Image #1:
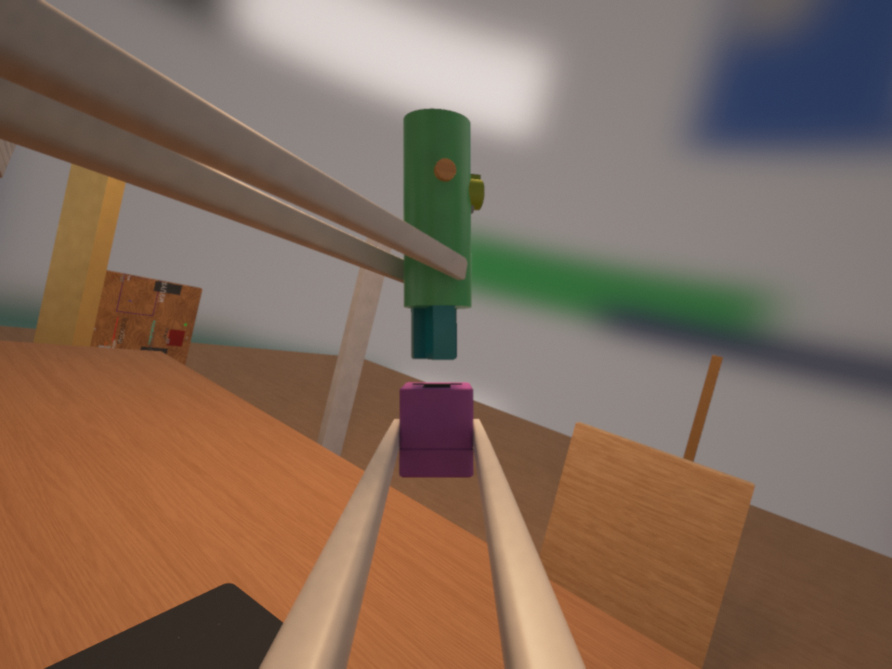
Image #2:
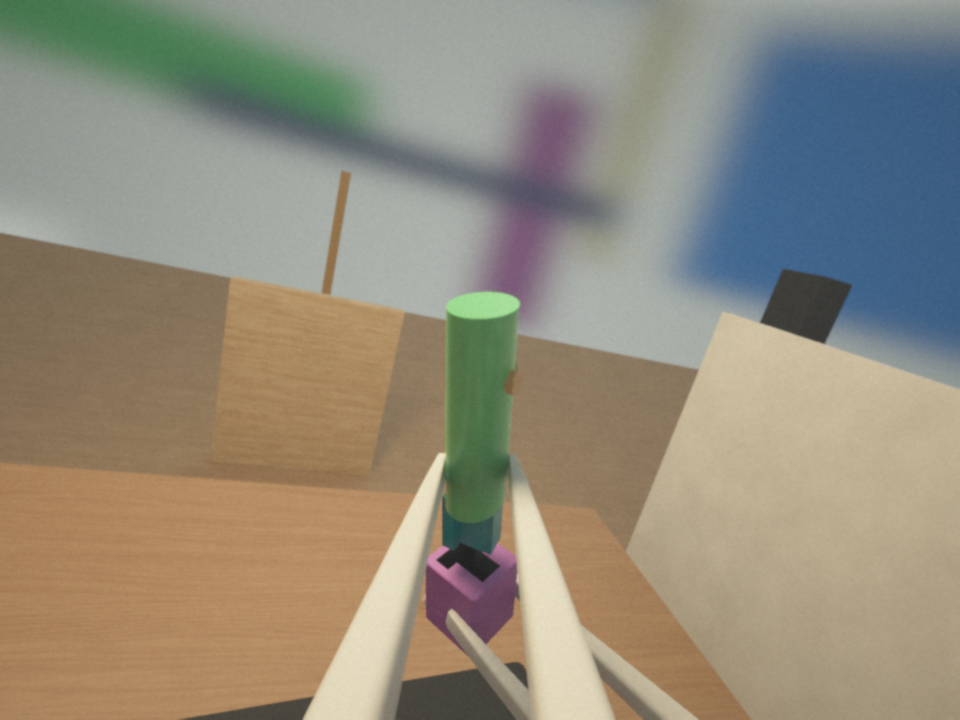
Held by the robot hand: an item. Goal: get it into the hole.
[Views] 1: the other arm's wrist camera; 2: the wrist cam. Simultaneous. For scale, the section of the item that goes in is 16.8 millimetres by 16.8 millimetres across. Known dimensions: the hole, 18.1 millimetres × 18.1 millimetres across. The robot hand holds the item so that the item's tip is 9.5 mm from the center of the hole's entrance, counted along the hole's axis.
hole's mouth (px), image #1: (436, 385)
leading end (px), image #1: (438, 359)
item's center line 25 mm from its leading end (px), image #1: (437, 290)
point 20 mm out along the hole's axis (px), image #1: (437, 330)
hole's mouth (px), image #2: (472, 559)
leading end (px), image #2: (474, 539)
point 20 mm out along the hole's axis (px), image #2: (473, 516)
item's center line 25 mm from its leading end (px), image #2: (476, 482)
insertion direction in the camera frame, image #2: [-0.04, 0.91, 0.41]
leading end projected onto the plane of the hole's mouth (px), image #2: (473, 558)
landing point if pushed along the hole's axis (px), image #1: (438, 385)
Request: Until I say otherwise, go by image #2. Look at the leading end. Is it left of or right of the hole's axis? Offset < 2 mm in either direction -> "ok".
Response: ok
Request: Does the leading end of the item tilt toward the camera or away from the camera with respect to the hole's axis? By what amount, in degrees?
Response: away, 0.2 degrees
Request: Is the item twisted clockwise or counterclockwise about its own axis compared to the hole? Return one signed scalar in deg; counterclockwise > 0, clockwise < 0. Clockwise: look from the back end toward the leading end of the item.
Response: +15.7
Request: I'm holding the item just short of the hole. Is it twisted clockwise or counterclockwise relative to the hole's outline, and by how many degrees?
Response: Counterclockwise, 15.7 degrees.
